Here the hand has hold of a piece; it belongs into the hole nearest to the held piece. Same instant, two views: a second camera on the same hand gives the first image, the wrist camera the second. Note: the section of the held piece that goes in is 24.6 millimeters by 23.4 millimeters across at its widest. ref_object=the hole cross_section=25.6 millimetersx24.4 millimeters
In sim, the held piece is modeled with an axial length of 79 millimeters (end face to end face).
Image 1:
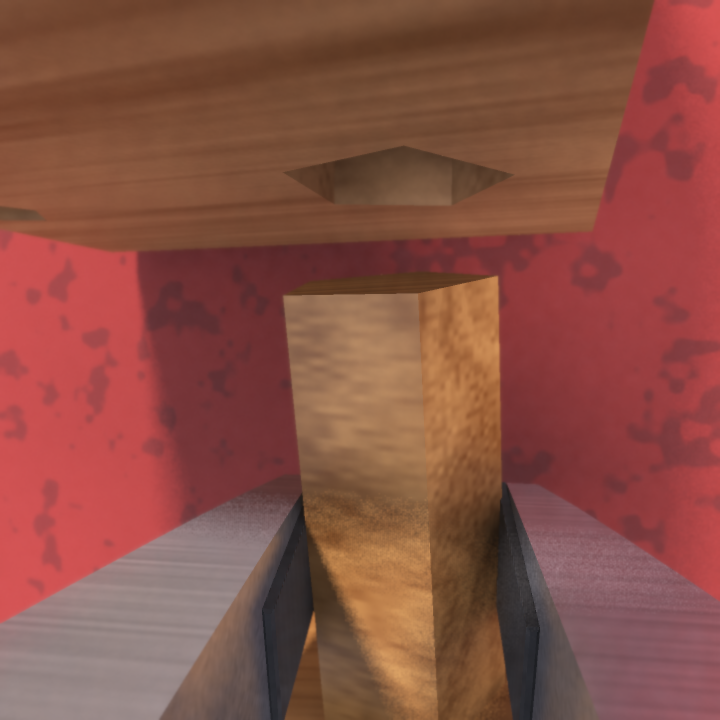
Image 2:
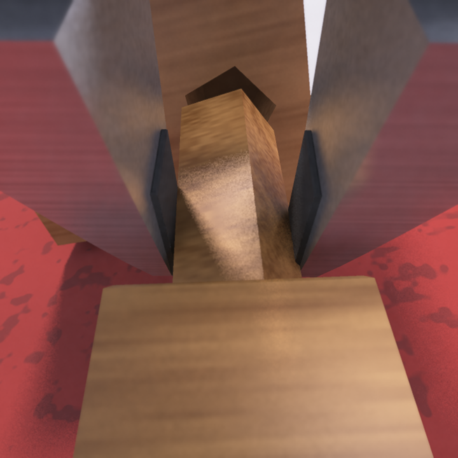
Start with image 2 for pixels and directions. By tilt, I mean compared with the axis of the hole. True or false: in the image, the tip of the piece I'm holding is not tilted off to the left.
False
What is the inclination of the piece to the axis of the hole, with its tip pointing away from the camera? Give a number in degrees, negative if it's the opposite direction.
-12
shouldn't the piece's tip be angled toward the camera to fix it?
no
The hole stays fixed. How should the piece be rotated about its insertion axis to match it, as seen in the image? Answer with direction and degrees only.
counterclockwise 12 degrees
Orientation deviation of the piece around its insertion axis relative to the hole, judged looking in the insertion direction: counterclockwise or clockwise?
clockwise
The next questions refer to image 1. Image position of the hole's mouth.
(396, 183)
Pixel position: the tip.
(385, 282)
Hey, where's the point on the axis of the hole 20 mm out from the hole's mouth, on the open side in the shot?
(394, 354)
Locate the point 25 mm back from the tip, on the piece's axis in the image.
(397, 479)
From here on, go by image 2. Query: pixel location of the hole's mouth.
(229, 114)
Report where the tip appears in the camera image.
(224, 131)
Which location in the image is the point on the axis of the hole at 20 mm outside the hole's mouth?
(228, 148)
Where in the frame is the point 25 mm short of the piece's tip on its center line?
(229, 202)
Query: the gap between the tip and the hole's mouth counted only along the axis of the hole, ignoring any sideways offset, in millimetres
11.6
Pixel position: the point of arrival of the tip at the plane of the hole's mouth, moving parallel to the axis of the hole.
(225, 113)
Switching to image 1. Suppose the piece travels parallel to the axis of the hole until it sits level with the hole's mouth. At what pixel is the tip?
(386, 182)
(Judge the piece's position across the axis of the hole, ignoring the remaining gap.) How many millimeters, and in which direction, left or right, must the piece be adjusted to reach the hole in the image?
1.1 mm, right
